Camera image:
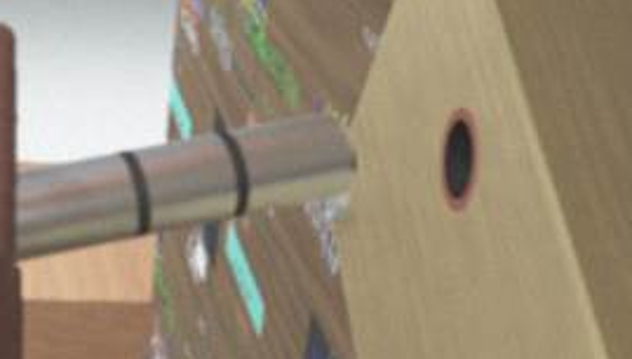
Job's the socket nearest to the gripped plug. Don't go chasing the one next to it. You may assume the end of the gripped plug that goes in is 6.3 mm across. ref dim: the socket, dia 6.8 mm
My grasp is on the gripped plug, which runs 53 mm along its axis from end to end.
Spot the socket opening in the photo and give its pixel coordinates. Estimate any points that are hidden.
[458, 159]
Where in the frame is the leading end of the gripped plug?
[342, 152]
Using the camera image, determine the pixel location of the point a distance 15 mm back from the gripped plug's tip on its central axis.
[155, 189]
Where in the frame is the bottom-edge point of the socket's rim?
[456, 200]
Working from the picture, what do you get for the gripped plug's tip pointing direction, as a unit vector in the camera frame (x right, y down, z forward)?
[0.95, -0.20, 0.23]
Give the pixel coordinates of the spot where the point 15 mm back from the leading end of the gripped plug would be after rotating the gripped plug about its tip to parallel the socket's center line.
[143, 147]
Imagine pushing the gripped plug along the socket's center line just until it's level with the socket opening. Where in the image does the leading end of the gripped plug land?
[511, 156]
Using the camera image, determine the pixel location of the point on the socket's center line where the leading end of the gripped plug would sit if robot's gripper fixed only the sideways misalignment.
[306, 155]
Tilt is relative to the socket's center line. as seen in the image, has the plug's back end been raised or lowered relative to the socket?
it's been lowered.
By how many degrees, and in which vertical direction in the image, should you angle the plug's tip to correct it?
12° down
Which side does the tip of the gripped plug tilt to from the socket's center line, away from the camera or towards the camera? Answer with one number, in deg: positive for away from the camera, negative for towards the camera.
11
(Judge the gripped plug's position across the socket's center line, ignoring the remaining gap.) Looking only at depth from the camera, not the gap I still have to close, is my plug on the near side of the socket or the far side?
It's on the near side.
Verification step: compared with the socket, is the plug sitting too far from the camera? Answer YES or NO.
NO
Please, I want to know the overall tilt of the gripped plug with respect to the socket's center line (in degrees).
16 deg
